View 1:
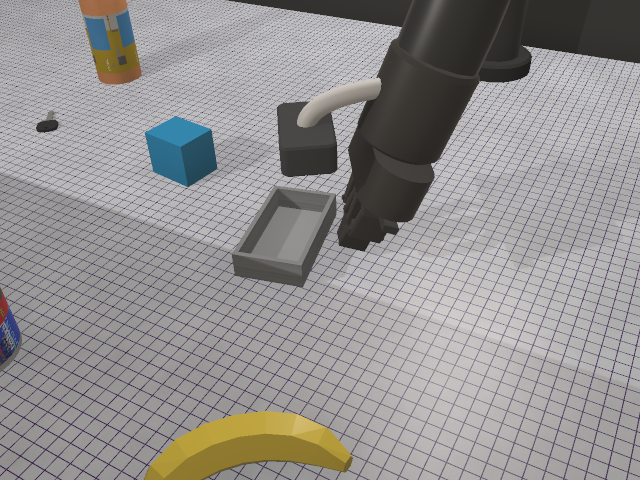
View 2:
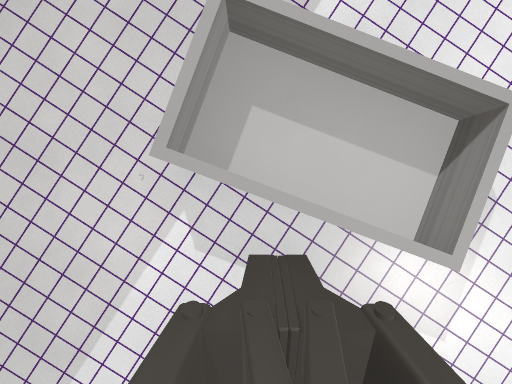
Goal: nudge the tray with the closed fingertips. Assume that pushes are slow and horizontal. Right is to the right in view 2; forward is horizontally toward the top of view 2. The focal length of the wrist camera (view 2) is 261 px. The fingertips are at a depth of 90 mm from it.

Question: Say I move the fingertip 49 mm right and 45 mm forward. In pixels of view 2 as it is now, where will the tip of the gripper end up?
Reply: [418, 152]

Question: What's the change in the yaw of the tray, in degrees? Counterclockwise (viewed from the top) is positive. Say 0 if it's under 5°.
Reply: 40
